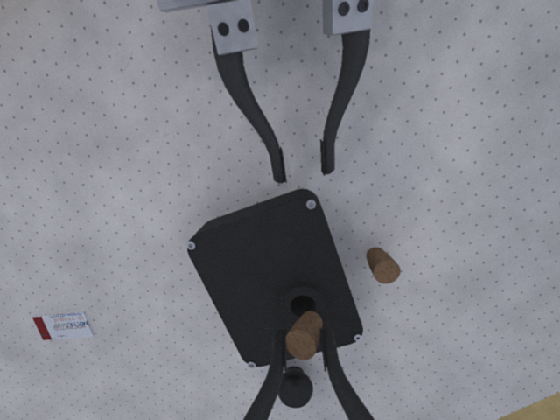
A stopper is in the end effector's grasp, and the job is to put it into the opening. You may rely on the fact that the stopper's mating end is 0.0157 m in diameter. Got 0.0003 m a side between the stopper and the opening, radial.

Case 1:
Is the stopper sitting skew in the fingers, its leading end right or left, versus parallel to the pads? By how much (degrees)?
right, 19 degrees
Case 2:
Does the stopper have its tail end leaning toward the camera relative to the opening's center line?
yes
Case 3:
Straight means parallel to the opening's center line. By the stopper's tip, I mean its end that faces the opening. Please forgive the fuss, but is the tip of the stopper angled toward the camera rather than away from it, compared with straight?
No
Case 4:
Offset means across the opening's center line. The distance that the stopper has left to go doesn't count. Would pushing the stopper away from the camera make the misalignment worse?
Yes
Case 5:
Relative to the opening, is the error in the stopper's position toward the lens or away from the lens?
Away from the lens
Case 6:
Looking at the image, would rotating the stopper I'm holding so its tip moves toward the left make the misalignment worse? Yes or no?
No
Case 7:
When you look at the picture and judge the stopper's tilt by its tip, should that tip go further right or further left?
The tip should go further left.
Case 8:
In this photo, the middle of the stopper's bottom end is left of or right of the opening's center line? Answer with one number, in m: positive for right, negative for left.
0.0047
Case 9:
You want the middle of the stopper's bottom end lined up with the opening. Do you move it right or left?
left
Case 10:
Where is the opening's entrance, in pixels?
(303, 306)
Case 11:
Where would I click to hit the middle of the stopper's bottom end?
(311, 321)
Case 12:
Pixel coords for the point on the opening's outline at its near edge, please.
(302, 295)
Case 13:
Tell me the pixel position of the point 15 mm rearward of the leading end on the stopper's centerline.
(304, 335)
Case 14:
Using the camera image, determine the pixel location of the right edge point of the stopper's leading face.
(322, 322)
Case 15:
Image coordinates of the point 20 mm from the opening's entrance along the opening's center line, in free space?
(304, 330)
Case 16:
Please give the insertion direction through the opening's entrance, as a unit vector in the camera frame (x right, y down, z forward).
[0.05, -0.29, 0.96]
